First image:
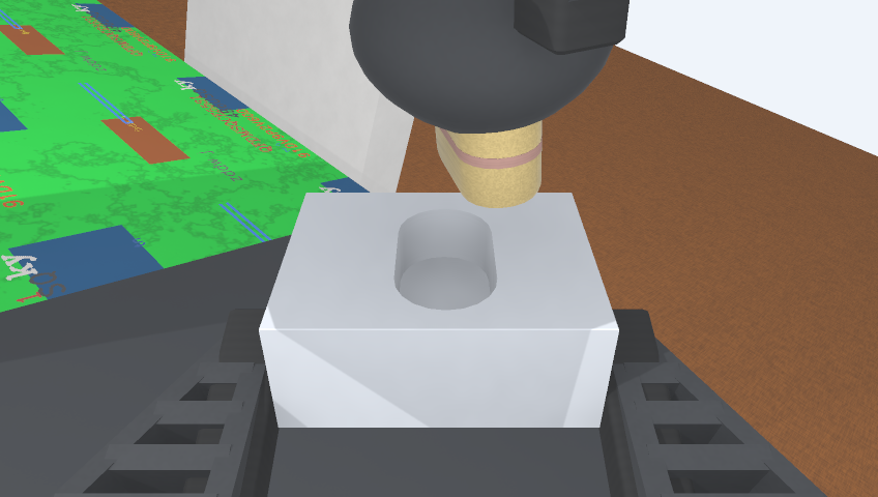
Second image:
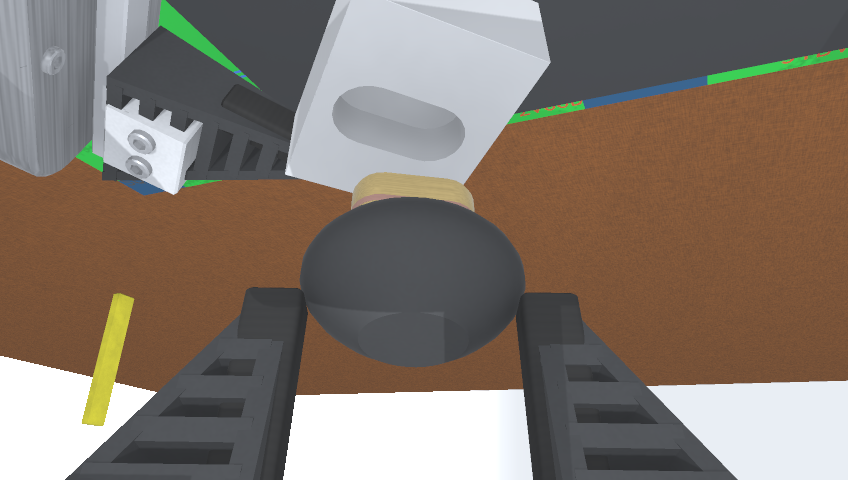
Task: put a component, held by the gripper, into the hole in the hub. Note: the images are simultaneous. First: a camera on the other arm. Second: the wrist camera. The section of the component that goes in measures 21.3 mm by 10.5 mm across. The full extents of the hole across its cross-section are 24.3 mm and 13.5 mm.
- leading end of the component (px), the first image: x=486, y=169
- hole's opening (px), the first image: x=445, y=253
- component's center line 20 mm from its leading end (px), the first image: x=479, y=19
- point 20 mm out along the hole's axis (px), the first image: x=446, y=116
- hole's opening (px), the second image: x=399, y=125
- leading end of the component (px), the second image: x=413, y=196
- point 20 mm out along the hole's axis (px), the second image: x=397, y=212
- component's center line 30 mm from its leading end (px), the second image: x=413, y=339
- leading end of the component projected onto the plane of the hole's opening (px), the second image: x=413, y=154
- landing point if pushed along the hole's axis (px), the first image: x=483, y=234
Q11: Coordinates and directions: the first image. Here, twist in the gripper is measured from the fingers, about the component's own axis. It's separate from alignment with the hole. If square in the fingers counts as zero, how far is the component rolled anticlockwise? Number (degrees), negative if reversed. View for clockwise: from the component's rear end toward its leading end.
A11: -7.1
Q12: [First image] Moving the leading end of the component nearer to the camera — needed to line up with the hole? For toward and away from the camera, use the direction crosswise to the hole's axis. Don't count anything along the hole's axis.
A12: yes
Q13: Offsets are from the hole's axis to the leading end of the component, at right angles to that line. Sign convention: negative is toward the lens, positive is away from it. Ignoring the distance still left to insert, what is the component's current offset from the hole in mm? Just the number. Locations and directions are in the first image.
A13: 5.2
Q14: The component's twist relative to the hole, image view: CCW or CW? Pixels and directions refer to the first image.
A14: CCW
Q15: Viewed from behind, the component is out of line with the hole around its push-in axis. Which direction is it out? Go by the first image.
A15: Counterclockwise
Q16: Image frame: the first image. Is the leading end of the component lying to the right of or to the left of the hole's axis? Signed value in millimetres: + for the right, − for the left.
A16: +5.3
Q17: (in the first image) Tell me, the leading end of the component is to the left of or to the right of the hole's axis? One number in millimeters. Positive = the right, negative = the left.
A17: +5.3
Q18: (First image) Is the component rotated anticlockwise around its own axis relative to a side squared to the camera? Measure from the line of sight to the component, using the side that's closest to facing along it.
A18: yes
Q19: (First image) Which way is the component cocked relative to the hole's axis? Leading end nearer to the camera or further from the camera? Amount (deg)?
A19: further, 2.2°
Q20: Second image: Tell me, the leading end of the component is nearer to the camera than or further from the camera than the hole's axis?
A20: further
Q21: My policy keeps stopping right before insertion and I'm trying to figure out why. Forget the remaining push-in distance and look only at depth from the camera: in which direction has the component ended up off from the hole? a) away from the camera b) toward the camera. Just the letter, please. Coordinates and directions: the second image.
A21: a
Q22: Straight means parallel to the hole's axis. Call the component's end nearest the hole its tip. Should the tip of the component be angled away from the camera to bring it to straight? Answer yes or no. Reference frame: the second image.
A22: no
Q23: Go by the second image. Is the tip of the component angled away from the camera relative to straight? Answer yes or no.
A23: yes
